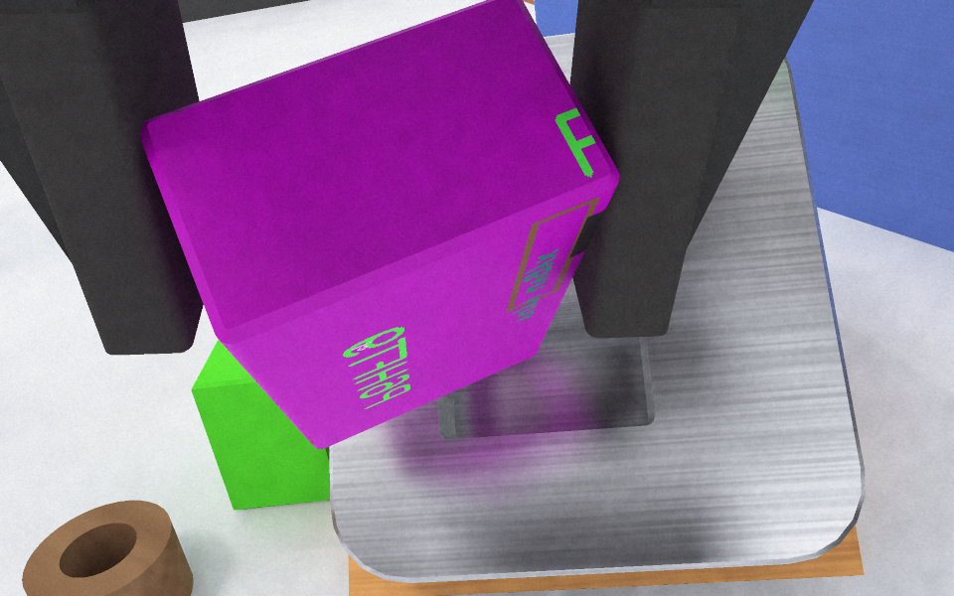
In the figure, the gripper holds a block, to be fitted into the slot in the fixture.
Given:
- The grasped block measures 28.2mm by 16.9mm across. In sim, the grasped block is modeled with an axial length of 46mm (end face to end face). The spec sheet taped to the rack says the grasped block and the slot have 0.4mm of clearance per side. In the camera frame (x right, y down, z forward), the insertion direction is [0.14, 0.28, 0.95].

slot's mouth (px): [541, 367]
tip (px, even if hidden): [402, 338]
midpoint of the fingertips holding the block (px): [393, 276]
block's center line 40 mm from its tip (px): [385, 191]
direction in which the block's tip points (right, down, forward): [-0.05, 0.31, 0.95]

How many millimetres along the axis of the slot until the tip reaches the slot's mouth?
Unclear when looking along the axis: about 11 to 23 mm. A look from the side would help.
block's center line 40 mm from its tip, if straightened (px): [279, 210]
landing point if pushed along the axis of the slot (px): [431, 368]

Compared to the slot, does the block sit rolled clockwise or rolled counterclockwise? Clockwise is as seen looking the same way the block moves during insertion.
counterclockwise

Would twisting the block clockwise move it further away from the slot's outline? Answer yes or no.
No

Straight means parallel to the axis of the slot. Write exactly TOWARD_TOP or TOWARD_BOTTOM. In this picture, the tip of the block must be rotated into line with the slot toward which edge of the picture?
TOWARD_TOP

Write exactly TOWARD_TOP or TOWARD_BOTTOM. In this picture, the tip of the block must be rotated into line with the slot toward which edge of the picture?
TOWARD_TOP

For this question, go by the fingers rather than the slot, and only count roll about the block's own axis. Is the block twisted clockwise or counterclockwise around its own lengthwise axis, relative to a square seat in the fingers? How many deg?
counterclockwise, 22°

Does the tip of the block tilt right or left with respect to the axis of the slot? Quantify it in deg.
left, 11°

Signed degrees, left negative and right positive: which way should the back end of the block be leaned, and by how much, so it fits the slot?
-11°

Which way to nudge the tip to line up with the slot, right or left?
right

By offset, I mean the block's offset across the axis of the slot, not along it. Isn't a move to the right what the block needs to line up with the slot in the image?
Yes
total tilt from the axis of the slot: 11°
